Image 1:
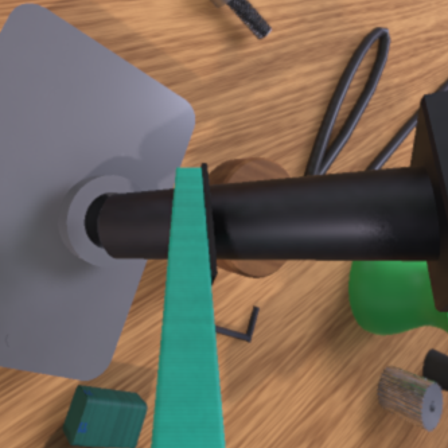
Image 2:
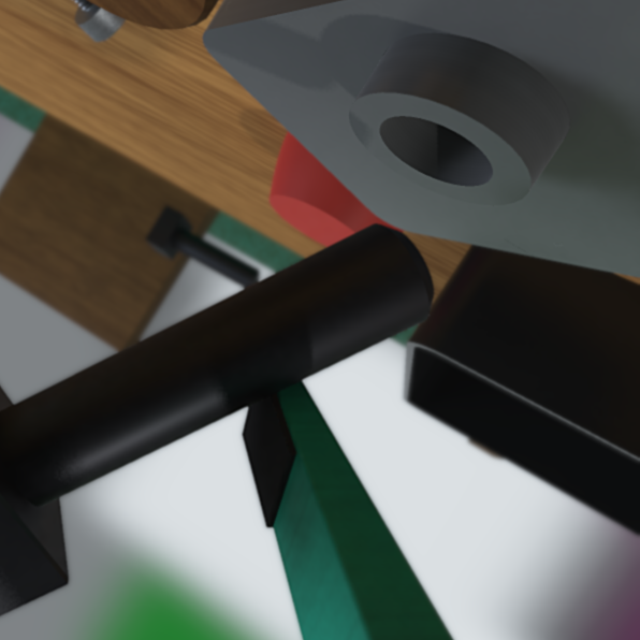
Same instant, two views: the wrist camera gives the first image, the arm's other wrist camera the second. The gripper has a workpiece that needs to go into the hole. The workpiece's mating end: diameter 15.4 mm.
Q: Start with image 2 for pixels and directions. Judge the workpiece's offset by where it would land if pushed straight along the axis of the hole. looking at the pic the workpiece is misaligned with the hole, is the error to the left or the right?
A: to the right
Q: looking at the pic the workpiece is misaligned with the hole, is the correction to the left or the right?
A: to the left
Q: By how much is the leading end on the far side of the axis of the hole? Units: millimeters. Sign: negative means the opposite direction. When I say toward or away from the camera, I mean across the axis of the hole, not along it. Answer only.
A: 2.6
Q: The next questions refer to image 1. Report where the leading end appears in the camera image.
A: (111, 226)
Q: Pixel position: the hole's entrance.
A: (111, 220)
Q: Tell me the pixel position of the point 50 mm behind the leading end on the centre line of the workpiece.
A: (342, 216)
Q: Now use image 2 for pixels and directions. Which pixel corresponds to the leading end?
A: (410, 266)
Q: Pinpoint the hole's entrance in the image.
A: (433, 152)
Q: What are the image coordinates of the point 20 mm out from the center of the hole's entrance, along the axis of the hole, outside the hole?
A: (352, 277)
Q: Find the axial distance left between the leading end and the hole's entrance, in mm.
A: 14.3 mm
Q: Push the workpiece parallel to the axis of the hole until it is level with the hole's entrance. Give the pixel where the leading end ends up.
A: (468, 178)
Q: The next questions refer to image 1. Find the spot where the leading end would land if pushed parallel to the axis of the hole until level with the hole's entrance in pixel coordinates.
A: (90, 220)
